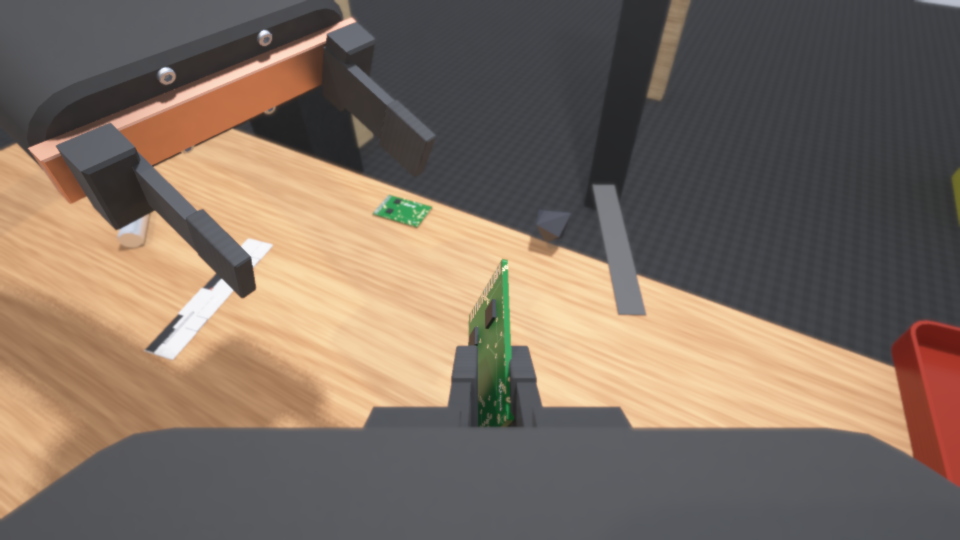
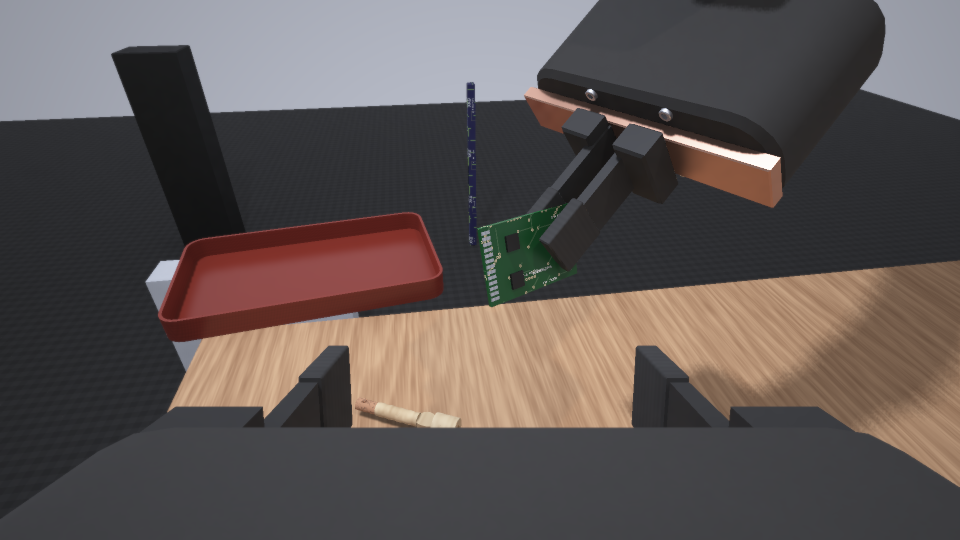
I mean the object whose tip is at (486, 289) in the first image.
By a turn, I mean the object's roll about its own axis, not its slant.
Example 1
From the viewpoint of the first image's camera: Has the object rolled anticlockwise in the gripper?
No
